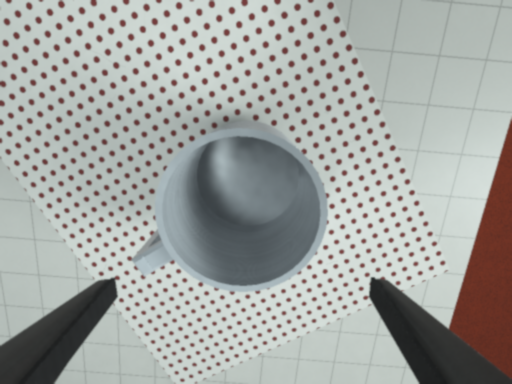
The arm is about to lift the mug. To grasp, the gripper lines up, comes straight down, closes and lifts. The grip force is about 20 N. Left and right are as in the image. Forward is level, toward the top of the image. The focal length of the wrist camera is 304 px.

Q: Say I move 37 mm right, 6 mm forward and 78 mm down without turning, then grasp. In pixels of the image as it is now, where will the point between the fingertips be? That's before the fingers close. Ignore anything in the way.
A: [316, 197]

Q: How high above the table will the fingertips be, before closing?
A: 61 mm

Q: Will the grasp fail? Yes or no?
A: No

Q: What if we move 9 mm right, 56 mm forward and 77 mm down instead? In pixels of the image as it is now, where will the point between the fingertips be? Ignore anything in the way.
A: [267, 101]

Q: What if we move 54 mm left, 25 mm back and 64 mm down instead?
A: [148, 260]
